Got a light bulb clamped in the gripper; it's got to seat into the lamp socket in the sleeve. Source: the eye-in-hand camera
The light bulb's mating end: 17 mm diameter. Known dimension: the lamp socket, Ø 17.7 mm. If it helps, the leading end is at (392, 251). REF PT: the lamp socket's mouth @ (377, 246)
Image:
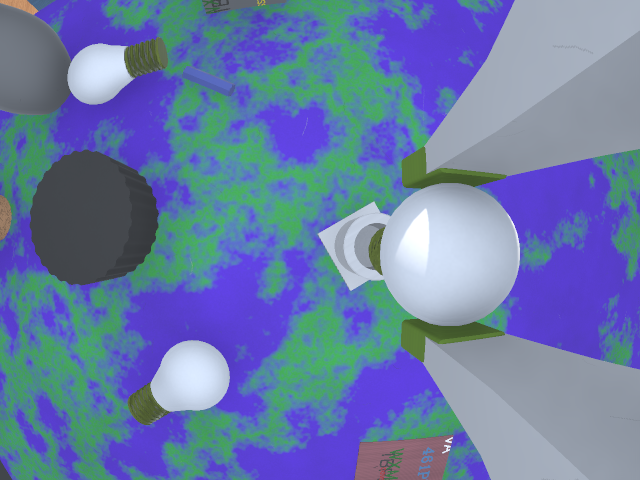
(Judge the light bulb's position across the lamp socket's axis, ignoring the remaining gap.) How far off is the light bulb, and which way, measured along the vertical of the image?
1.3 mm toward the bottom
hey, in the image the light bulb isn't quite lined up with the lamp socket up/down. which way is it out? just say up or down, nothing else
down
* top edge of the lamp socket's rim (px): (377, 222)
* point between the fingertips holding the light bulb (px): (433, 253)
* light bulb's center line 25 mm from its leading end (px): (427, 253)
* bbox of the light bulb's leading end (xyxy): [369, 227, 414, 275]
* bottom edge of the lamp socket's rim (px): (377, 270)
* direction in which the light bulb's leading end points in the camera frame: [-0.14, 0.00, 0.99]
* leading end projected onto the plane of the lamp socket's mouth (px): (377, 250)
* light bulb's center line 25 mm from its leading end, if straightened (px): (422, 253)
